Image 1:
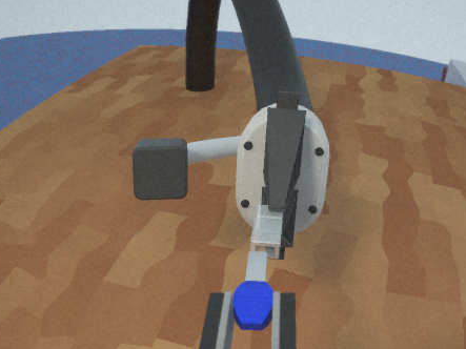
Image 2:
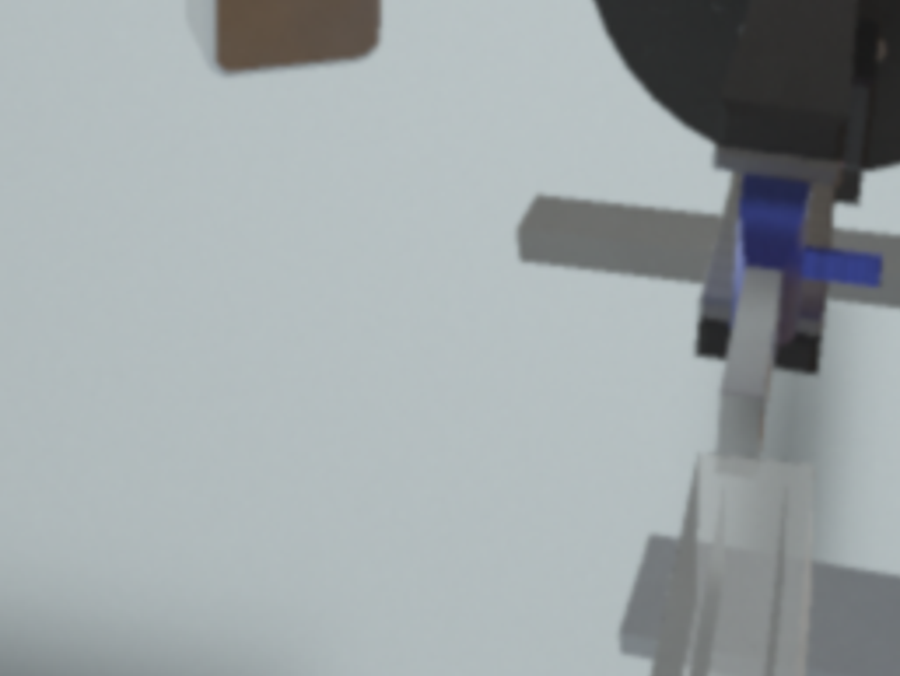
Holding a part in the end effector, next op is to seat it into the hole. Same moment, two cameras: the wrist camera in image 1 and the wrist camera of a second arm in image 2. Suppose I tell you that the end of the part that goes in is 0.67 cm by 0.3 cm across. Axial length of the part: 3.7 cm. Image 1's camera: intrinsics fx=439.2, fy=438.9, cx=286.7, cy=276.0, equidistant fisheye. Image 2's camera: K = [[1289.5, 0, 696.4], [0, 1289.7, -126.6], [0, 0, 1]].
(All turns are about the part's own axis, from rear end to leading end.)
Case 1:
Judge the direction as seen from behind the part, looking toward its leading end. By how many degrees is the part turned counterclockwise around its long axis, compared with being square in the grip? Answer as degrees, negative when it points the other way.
-2
